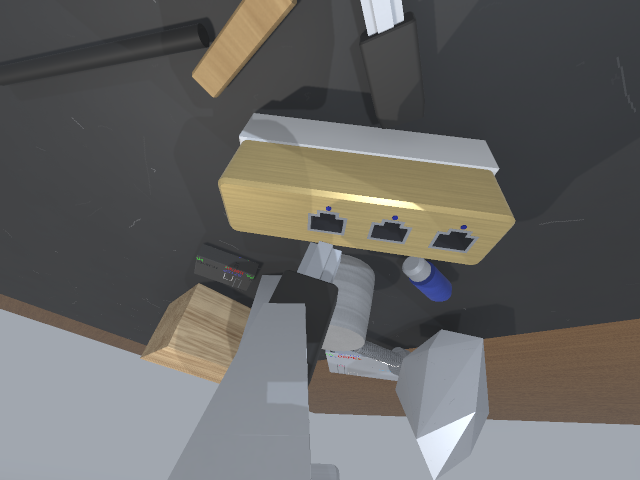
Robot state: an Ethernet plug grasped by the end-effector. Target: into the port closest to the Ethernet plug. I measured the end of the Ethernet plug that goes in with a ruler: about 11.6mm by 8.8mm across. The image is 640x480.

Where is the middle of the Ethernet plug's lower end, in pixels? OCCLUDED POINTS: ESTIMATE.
x=325, y=251
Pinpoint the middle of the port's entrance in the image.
x=326, y=224
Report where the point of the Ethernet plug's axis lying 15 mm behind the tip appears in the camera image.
x=311, y=286
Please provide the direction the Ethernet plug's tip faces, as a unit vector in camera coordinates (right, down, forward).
[0.34, -0.75, 0.57]
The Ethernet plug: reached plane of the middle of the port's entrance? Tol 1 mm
No
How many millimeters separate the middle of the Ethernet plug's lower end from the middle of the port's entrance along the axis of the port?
11 mm
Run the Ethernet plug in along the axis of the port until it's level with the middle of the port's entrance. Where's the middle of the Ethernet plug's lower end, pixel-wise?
x=329, y=228
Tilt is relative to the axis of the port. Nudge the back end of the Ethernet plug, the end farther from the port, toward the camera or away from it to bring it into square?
Toward the camera
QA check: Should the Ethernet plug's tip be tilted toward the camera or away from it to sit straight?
The tip should be tilted 4° away from the camera.
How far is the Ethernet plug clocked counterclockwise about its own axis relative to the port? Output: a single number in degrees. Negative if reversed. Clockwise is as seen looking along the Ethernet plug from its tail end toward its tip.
3
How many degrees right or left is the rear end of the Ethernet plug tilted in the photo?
11° left.
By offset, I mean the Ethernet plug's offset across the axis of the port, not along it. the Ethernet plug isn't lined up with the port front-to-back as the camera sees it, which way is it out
back, away from the camera
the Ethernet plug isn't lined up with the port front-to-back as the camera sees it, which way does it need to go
forward, toward the camera
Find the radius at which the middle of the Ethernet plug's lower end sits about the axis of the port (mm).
2 mm
